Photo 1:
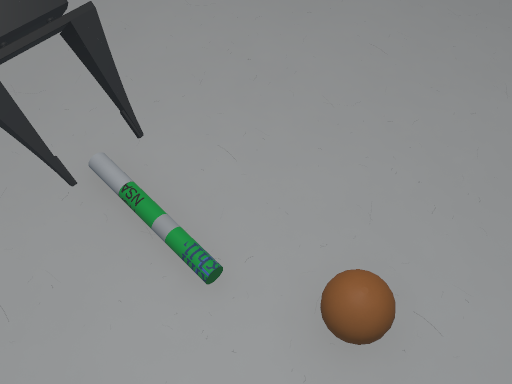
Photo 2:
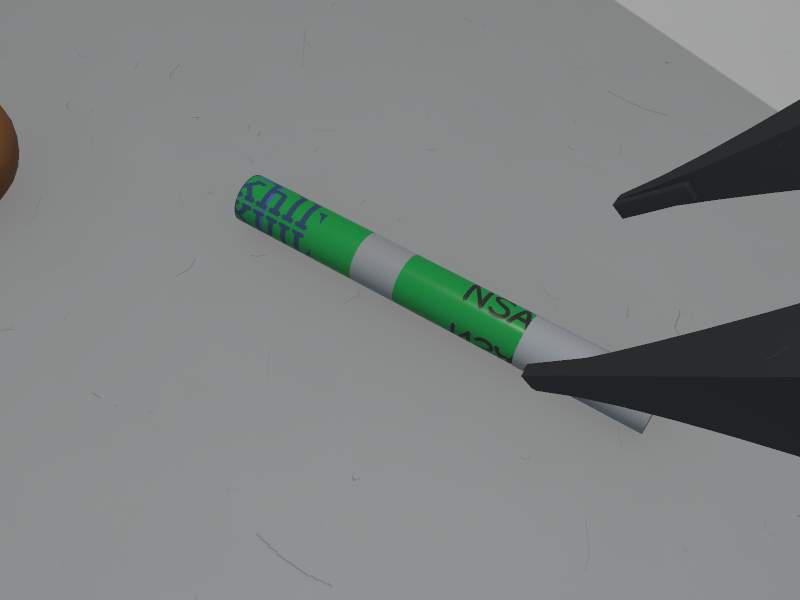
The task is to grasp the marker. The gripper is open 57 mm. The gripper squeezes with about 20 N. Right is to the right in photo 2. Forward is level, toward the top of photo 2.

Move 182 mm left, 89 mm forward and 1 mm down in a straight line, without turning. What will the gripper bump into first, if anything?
The ball
